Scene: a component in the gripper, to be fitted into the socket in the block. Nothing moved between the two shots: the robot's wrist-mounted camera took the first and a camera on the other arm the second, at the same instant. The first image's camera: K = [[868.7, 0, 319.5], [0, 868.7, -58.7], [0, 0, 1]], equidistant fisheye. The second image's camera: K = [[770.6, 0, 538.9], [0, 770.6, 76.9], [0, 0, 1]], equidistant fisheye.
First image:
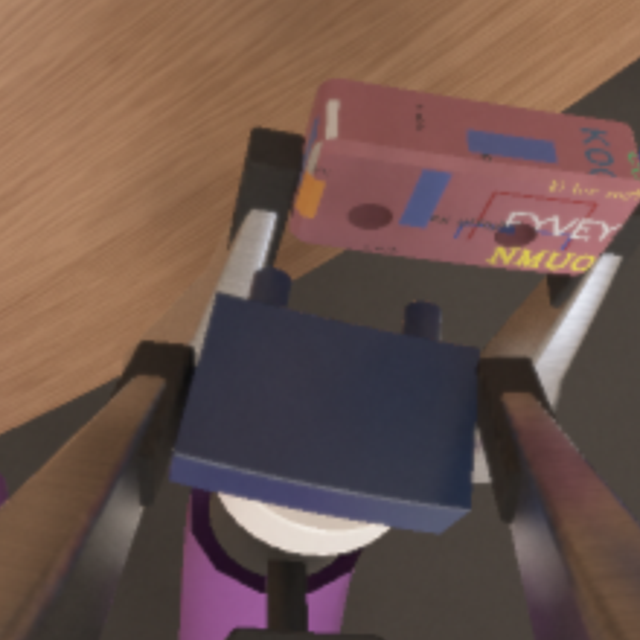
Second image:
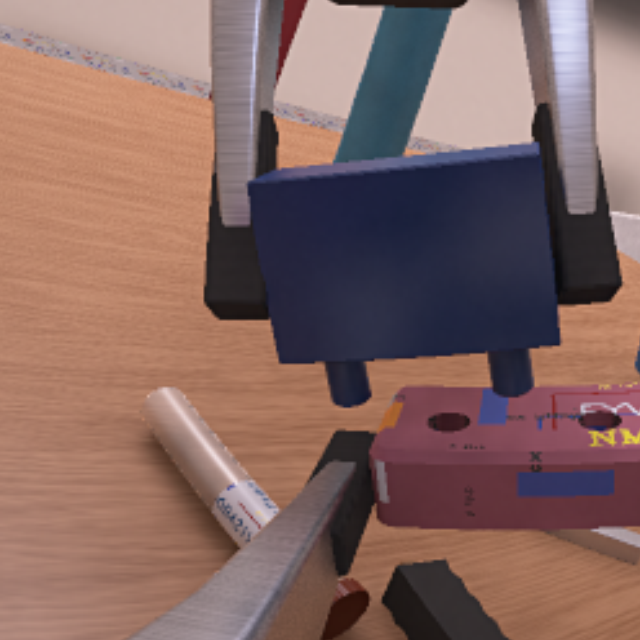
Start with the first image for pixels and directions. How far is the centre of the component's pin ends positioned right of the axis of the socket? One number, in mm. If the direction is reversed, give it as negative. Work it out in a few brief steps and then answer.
Leading end at x=348, y=293, socket at x=444, y=227
Gap along the axis ≈ 10.4 mm
Pushed straight in, it lands at x=350, y=246
Its miss has a component of 94.1 px left
Scale that way ≈ 5.37 px/mm
Offset = 94.1 / 5.37 = 17.5 mm
Answer: -17.5
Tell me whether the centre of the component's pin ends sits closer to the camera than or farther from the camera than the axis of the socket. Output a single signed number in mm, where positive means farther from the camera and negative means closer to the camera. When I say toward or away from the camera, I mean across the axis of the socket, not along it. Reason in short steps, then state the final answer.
The first image: leading end at x=348, y=293, socket at x=444, y=227
The second image: leading end at x=431, y=396, socket at x=524, y=422
Let g be the gap along the axis, d the offset away from the first image's camera, and s the offset to the right in the first image
s ≈ -17.5 mm
In the first image it looks 11.4 mm out along the axis: 0.82 g + 0.57 d + 0.04 s = 11.4
In the second image it looks 4.6 mm out along the axis: 0.89 g - 0.45 d + 0.11 s = 4.6
Solving: g = 10.5 mm, d = 6.2 mm
Answer: 6.2
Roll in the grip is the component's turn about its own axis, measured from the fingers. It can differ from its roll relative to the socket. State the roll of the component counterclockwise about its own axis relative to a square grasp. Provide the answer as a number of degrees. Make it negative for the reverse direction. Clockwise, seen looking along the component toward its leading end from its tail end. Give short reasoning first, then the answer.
Across its leading end, its midline runs from x=254, y=271 to x=440, y=312
Square in the fingers, that would run from x=254, y=280 to x=444, y=303
So it's rolled about 11° clockwise
Answer: -11
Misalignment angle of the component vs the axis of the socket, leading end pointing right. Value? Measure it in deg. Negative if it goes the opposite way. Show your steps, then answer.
Leading end at x=348, y=293
30 mm back along its center line: x=325, y=441
If it were straight, that would be at x=342, y=444
The difference has a component of 17.2 px left
At about 6.16 px/mm, that's 17.2 / 6.16 = 2.8 mm
Its tail end leans asin(2.8 / 30) = 5° that way, so its leading end points right
Answer: 5
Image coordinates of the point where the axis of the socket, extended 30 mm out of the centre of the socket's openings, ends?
x=450, y=372
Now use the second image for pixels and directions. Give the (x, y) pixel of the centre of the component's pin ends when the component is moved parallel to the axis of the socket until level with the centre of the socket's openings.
x=435, y=448
